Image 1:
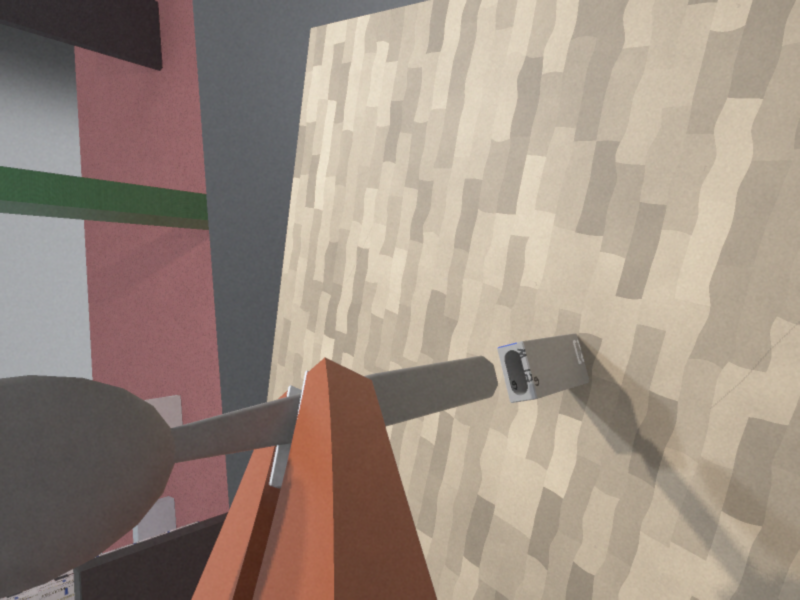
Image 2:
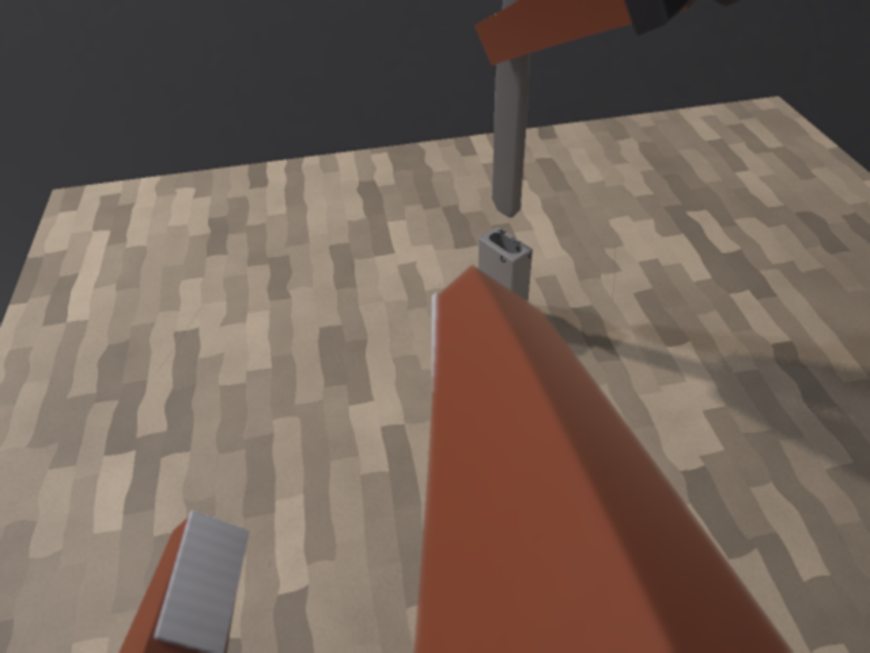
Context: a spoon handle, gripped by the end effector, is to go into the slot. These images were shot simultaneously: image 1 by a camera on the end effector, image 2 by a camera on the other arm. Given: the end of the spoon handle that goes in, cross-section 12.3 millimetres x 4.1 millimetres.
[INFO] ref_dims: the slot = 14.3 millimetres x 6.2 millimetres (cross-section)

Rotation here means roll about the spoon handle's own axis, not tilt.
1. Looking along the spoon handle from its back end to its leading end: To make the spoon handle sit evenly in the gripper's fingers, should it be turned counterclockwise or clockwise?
Counterclockwise
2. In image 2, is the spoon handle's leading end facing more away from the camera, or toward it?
Away
